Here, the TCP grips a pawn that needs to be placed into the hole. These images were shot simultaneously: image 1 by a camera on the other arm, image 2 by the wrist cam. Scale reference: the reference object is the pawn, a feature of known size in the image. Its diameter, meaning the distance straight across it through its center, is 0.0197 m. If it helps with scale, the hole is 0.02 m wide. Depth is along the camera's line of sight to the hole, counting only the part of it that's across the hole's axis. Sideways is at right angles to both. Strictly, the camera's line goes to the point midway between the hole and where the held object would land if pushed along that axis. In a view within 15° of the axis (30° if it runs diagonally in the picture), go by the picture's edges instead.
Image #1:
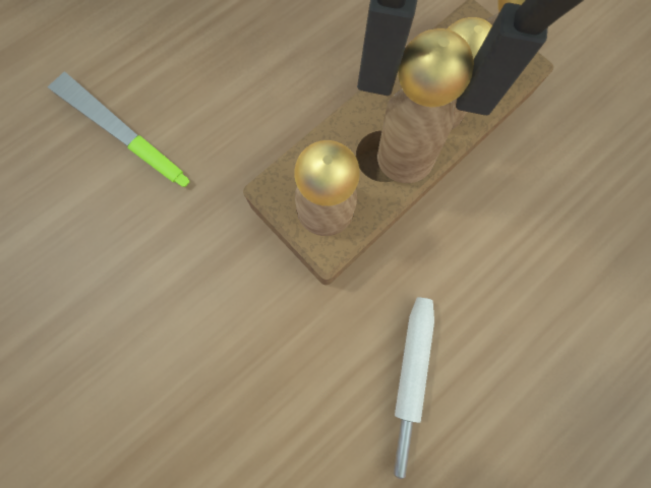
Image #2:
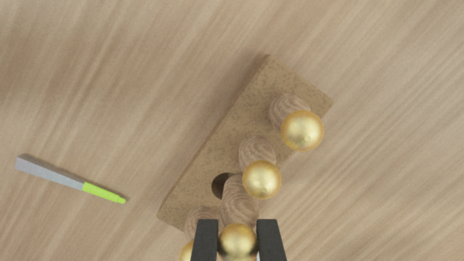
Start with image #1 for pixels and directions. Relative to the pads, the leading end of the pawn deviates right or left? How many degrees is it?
right, 3 degrees

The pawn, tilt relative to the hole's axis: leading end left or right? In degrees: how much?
right, 4 degrees

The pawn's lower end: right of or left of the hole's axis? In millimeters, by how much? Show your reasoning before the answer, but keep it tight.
Leading end at [405, 158], hole at [383, 155]
Gap along the axis ≈ 1.8 mm
Pushed straight in, it lands at [404, 160]
Its miss has a component of 20.8 px right
Scale that way ≈ 2.82 px/mm
Offset = 20.8 / 2.82 = 7.4 mm
So: right, 7.4 mm

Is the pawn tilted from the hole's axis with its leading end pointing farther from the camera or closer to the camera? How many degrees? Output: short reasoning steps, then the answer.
Leading end at [405, 158]
50 mm back along its center line: [439, 56]
If it were straight, that would be at [449, 66]
The difference has a component of 5.6 px farther from the camera
At about 3.69 px/mm, that's 5.6 / 3.69 = 1.5 mm
Its back end leans asin(1.5 / 50) = 2° that way, so its leading end points closer to the camera
So: closer, 2 degrees
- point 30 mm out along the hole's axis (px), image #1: [399, 110]
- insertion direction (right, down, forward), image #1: [-0.01, 0.24, 0.97]
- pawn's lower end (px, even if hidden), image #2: [240, 188]
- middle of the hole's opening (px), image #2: [227, 187]
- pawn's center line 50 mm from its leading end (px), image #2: [237, 252]
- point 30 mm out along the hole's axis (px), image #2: [226, 220]
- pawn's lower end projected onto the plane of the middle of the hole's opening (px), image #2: [240, 187]

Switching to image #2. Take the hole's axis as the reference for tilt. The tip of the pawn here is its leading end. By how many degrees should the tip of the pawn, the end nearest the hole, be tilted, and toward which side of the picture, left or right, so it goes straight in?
3° to the left

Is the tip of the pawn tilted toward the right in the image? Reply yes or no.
yes
